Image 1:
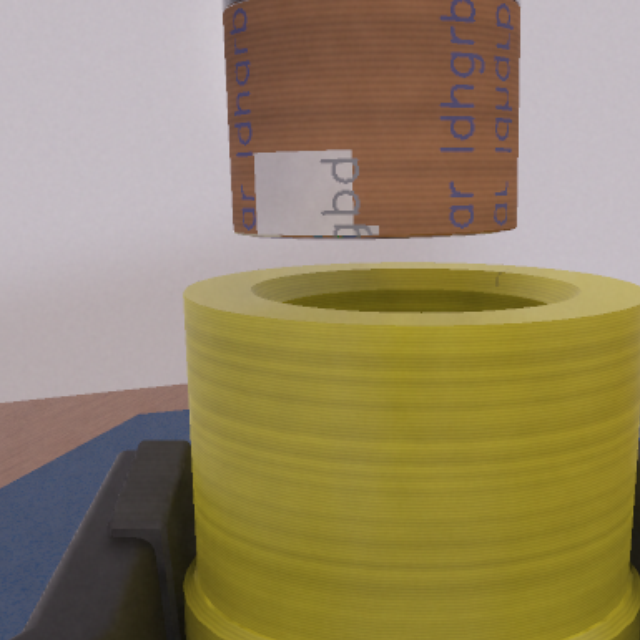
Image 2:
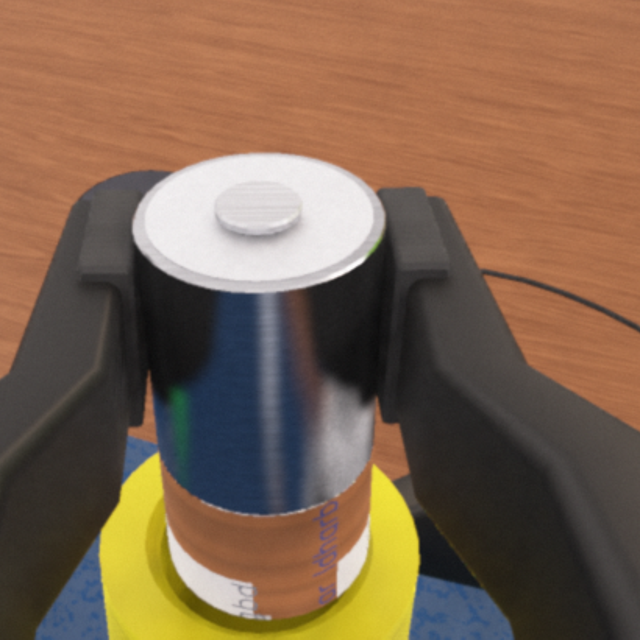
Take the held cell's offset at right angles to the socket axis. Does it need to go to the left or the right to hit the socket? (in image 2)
left

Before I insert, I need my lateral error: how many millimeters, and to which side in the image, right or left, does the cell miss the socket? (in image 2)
1.3 mm, right

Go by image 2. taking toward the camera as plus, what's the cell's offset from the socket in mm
+3.7 mm

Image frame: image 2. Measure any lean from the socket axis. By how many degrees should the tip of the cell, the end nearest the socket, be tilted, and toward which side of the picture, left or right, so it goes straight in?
2.0° to the left
